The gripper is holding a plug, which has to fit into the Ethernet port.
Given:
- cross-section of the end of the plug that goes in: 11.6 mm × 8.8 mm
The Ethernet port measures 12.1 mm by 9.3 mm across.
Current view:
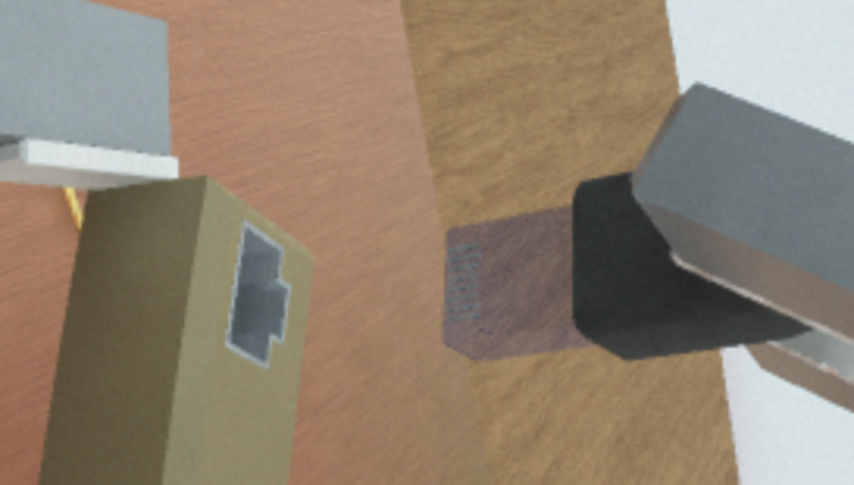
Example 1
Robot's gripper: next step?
Tilt the plug's rear end 6 degrees toward the bottom of the picture and 7 degrees away from the viewer, pivoting on its tip. Move the plug 1.3 mm toward the top of the picture and 3.6 mm toward the viewer. Then guide it straight in.
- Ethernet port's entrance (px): (255, 295)
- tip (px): (461, 296)
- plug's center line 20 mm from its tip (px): (649, 264)
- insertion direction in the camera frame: [-0.94, 0.04, 0.34]
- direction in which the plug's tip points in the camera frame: [-0.89, 0.13, 0.45]
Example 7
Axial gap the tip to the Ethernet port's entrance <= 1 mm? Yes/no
no
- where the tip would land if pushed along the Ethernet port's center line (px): (274, 307)
